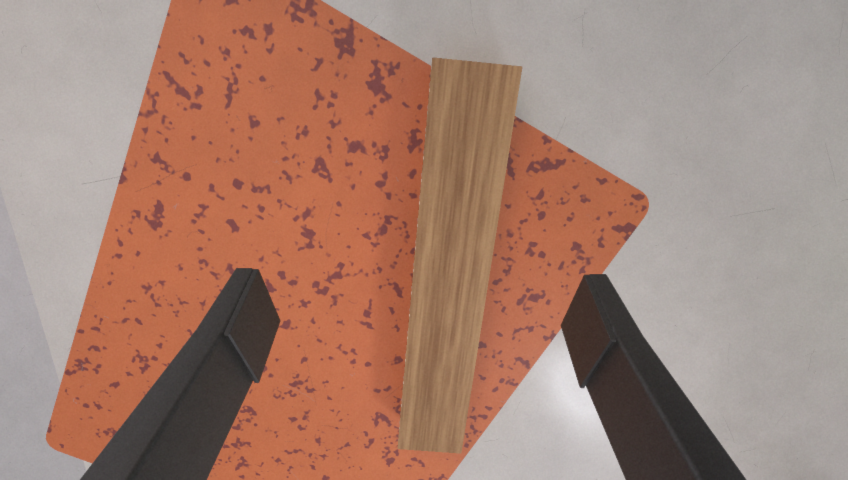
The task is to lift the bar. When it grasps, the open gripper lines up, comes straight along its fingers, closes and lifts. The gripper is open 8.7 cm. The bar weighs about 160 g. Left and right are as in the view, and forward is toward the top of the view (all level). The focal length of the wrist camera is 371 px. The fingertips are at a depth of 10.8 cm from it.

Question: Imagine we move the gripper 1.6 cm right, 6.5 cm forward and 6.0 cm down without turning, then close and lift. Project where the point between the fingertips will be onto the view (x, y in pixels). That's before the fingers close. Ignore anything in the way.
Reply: (461, 76)

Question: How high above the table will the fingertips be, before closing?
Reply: 6.1 cm

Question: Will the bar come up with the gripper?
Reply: No.
